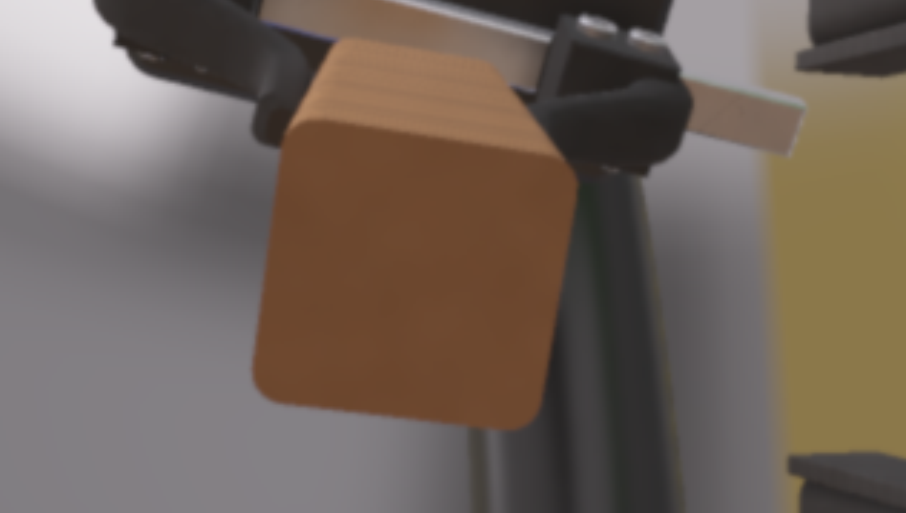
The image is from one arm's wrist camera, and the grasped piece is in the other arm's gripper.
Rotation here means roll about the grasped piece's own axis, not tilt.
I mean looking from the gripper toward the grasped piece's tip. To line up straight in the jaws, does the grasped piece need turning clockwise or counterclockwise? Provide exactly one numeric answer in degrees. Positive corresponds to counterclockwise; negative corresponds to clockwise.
5
